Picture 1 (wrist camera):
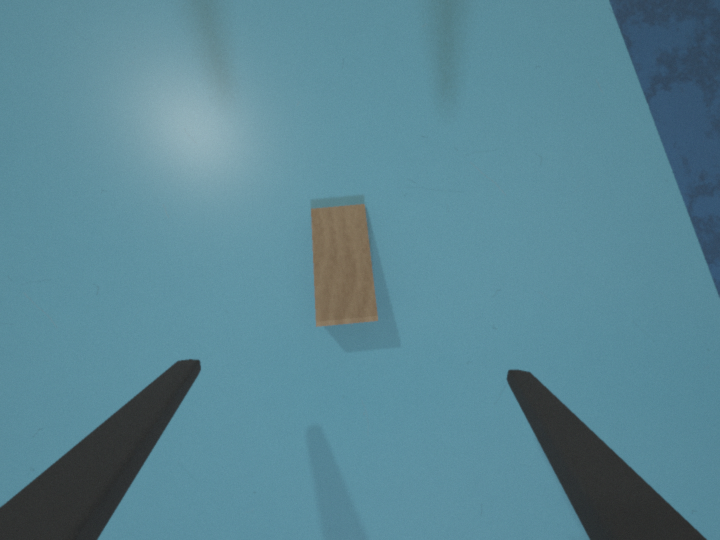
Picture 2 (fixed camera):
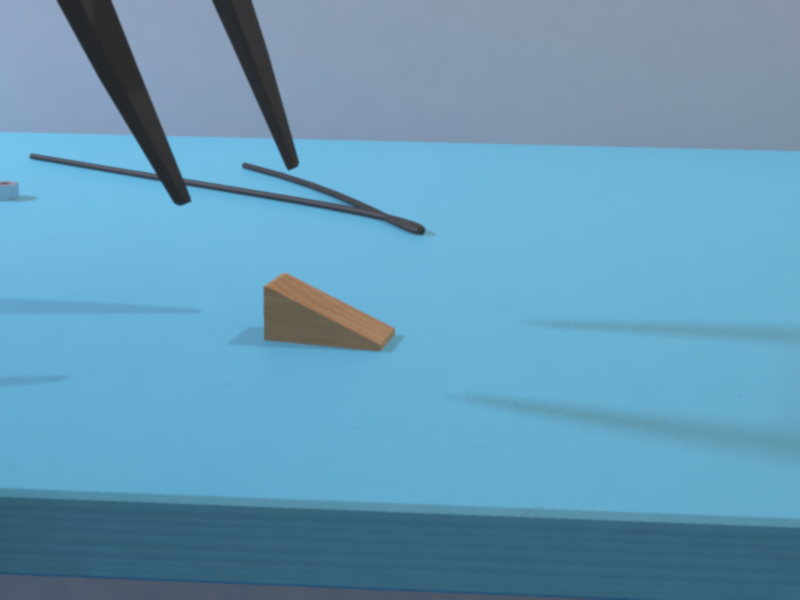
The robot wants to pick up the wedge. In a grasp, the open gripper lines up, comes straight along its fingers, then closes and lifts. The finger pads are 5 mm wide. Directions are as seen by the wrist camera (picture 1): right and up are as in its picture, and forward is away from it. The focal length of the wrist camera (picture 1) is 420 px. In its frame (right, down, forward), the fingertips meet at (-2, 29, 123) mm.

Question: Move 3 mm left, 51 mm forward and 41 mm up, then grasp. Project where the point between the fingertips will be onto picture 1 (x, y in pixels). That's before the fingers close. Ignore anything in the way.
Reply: (347, 242)

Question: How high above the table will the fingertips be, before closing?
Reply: 19 mm

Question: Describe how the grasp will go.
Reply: The fingers miss it, and close on air.
